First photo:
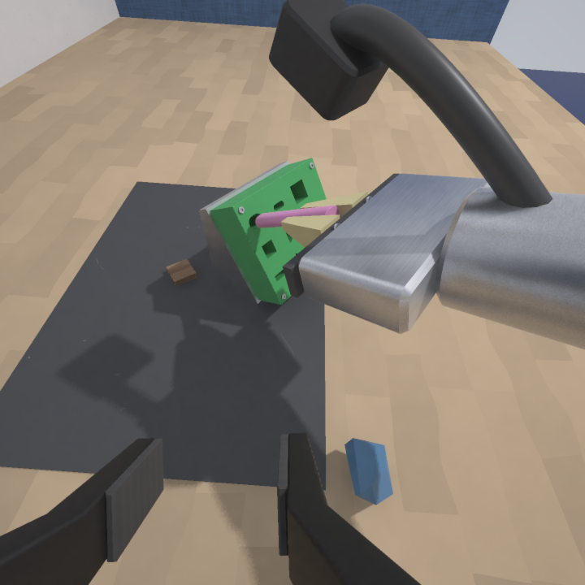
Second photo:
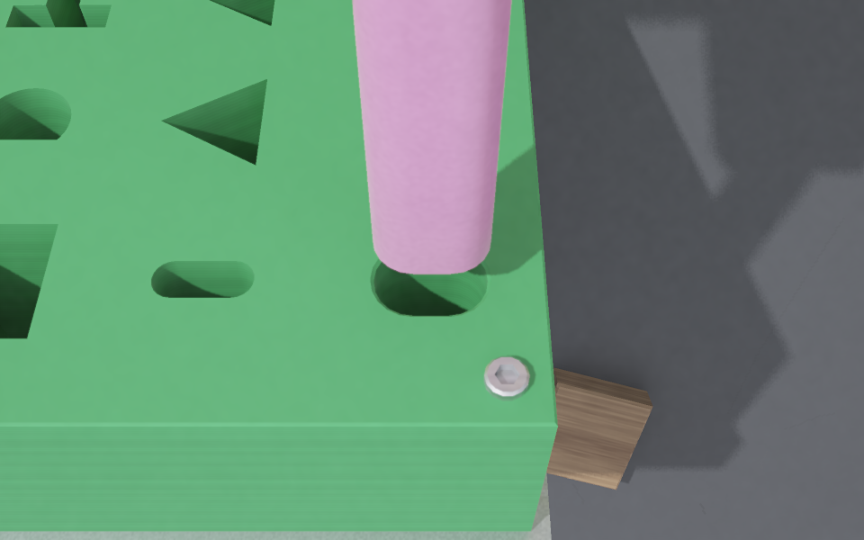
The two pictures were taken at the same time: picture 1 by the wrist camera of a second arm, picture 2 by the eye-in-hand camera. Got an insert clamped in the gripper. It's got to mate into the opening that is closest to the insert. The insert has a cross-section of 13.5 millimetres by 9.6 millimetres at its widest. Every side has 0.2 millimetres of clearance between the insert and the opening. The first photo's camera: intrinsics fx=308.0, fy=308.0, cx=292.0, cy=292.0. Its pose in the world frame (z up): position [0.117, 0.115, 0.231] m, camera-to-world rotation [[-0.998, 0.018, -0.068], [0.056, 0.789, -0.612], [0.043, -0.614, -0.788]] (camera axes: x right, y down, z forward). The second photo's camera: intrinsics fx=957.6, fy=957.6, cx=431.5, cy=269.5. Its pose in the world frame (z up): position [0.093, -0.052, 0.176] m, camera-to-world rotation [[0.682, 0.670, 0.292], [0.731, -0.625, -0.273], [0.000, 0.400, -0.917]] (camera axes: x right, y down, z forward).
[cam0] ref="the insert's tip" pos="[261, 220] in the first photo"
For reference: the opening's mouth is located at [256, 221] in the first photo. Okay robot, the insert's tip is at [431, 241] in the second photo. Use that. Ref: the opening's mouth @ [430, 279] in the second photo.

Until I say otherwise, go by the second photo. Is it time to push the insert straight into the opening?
Yes. It's lined up and straight, so slide it straight in.
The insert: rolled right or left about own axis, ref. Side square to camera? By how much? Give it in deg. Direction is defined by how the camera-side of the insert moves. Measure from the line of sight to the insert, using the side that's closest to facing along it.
0 degrees
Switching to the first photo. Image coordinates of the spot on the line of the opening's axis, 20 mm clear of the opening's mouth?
[271, 219]
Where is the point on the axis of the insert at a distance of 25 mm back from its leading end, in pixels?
[282, 218]
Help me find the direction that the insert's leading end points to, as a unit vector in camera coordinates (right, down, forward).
[-0.67, -0.12, 0.73]
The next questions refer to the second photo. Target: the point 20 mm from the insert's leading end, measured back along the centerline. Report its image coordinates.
[431, 121]
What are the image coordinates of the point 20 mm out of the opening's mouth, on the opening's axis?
[430, 173]
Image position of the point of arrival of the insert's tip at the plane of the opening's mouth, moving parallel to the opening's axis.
[432, 279]
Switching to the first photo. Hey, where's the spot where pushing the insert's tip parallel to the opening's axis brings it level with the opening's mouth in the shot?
[256, 221]
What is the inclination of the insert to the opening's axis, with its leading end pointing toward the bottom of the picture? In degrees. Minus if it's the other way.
0
